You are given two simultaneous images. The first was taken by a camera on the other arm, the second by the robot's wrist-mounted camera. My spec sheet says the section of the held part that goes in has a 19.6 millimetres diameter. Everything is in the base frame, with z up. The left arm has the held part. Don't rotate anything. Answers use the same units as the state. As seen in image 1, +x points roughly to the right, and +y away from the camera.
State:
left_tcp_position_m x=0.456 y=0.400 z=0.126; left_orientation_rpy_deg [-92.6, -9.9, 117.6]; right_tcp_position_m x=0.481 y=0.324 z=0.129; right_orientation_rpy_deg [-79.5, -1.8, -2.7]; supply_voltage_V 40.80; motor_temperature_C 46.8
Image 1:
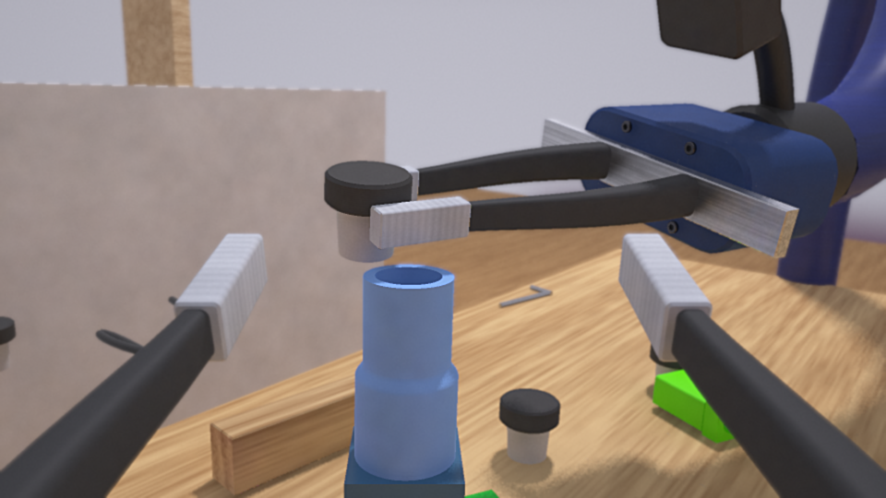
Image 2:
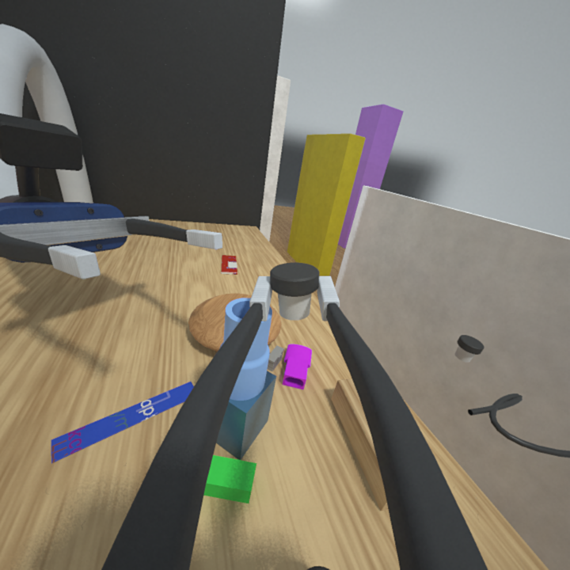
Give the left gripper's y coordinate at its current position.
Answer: 0.400 m
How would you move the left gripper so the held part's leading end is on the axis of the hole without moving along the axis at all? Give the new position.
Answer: x=0.470 y=0.377 z=0.126
